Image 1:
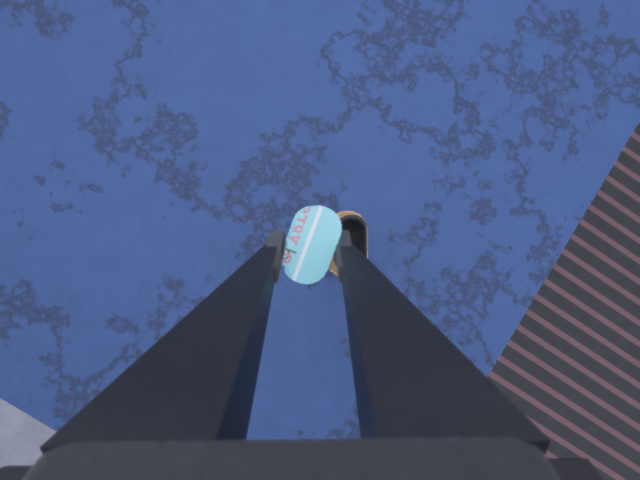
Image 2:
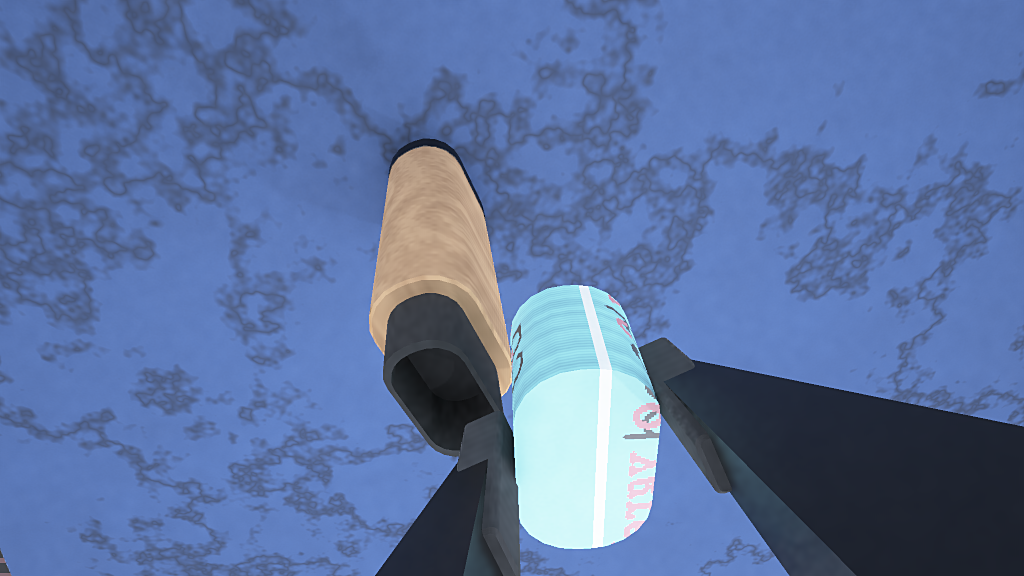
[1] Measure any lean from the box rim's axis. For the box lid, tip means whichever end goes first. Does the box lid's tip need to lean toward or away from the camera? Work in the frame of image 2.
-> It needs to lean toward the camera.

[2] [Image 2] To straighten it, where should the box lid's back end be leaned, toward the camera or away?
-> It should be leaned away from the camera.

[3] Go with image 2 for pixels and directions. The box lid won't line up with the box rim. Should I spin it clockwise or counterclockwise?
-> Spin it 20° counterclockwise.

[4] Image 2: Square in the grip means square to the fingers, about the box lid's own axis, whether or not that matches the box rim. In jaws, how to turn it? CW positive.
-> -21°

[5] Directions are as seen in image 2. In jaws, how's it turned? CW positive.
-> +21°

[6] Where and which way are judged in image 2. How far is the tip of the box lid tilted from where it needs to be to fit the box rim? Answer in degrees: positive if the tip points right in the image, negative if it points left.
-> +5°

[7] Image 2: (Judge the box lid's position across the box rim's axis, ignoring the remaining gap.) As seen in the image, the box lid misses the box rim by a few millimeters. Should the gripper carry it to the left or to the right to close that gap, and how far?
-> To the left, 22.9 mm

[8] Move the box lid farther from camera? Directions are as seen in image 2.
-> Yes
